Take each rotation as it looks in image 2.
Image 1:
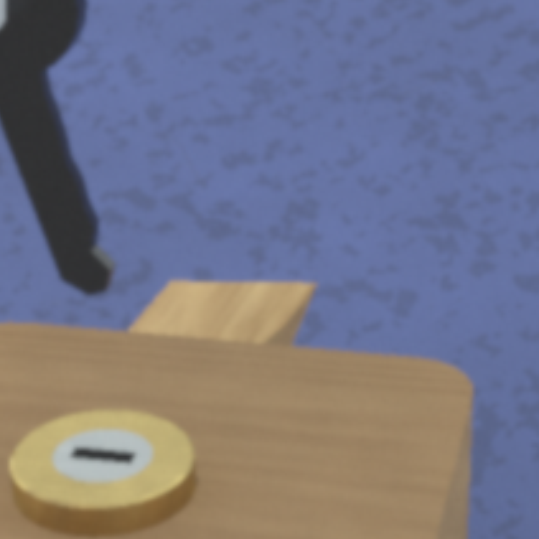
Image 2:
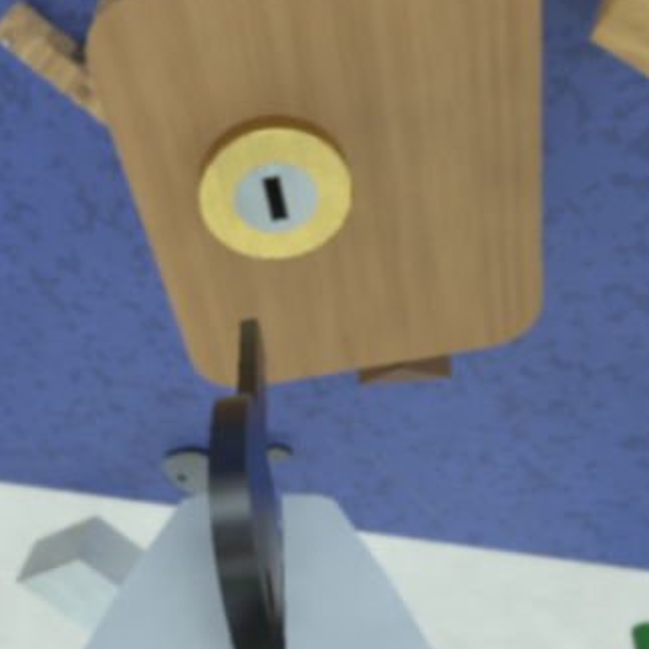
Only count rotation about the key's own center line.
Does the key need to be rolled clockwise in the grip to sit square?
yes
